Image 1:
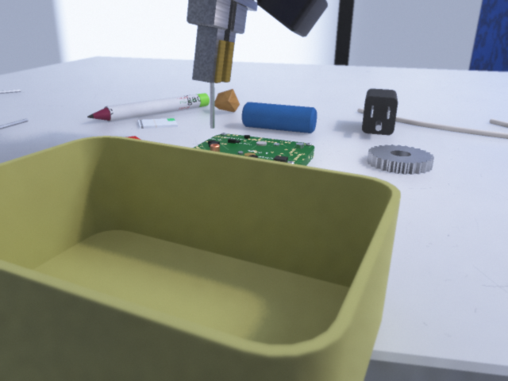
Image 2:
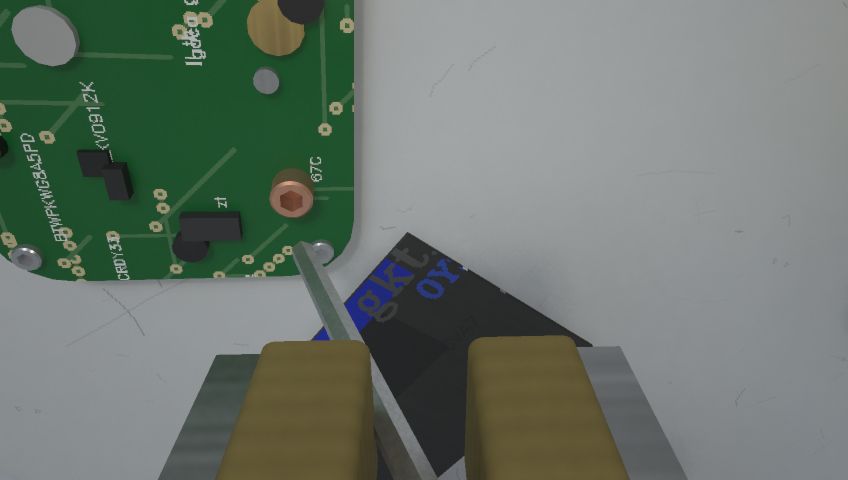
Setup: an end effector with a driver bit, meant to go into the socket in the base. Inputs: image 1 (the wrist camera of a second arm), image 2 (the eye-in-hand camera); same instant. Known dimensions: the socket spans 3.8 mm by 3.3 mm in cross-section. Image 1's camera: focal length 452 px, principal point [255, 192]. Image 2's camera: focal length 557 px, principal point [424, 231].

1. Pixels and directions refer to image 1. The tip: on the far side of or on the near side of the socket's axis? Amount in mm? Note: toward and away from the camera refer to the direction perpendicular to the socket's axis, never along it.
1.6 mm to the near side
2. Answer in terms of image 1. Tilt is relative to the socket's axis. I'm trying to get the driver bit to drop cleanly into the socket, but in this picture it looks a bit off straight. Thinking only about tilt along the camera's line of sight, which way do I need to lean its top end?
Away from the camera
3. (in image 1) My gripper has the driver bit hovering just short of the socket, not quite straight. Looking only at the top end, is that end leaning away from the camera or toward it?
Toward the camera.
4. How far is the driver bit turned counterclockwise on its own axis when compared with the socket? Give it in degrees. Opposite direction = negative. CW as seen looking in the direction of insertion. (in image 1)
4
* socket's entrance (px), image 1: [214, 145]
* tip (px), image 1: [212, 127]
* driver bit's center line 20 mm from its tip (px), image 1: [212, 99]
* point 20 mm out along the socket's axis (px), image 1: [214, 115]
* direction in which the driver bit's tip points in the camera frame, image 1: [-0.05, 0.77, 0.63]
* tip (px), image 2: [301, 250]
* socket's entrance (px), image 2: [291, 201]
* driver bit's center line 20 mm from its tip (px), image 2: [342, 332]
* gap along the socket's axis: 12.1 mm
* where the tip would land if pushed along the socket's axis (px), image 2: [305, 205]
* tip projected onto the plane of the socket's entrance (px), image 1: [212, 145]
